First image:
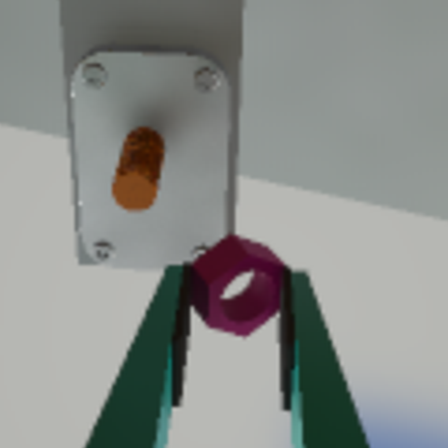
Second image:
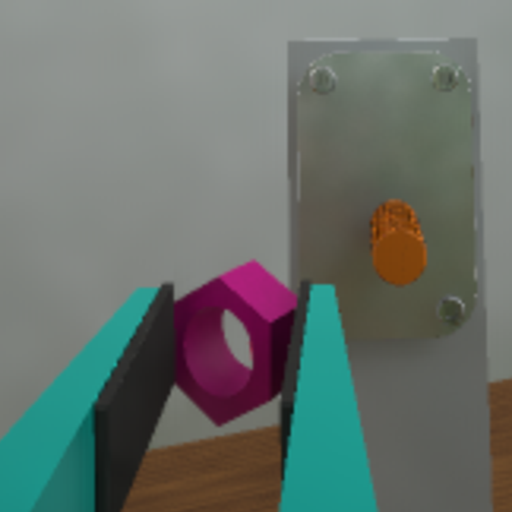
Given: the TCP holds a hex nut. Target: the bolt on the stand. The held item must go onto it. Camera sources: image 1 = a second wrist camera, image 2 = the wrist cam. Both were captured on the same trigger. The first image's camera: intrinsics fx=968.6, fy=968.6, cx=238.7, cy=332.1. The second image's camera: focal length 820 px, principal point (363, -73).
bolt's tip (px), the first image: (133, 192)
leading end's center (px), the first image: (228, 274)
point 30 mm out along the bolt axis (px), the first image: (117, 266)
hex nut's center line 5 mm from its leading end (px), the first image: (239, 287)
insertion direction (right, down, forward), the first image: [0.02, -0.59, 0.81]
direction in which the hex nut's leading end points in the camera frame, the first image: [-0.44, -0.54, 0.72]
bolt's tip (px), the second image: (399, 257)
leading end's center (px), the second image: (255, 328)
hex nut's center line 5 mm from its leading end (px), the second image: (233, 341)
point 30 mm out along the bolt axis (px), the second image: (409, 320)
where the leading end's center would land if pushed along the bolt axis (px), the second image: (278, 261)
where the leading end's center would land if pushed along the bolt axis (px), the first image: (232, 196)
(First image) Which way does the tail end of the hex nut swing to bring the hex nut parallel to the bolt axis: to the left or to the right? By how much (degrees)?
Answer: 27° left
